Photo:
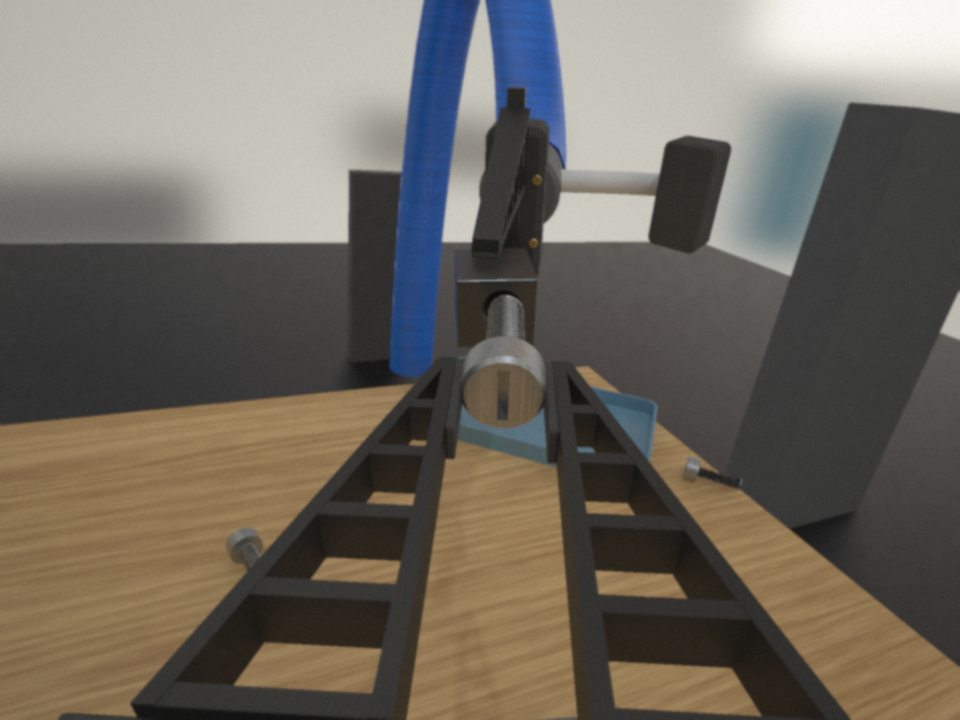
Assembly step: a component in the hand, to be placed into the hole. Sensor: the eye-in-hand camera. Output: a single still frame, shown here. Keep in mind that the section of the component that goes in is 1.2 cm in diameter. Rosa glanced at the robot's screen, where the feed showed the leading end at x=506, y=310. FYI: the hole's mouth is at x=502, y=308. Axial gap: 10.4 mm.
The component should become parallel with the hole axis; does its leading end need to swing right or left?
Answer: Left
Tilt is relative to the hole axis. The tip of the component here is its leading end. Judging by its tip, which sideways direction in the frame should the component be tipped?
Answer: Left
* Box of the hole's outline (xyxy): [484, 291, 520, 324]
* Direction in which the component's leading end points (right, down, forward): [0.05, -0.51, 0.86]
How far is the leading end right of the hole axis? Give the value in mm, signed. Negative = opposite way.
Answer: 1.1
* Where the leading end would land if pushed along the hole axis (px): x=502, y=297
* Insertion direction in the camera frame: [-0.07, -0.51, 0.86]
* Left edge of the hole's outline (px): x=484, y=312
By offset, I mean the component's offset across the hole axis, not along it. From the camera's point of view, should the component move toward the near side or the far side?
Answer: Toward the far side.
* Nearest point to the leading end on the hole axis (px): x=505, y=322
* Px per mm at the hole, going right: 2.8
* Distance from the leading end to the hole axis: 4.2 mm
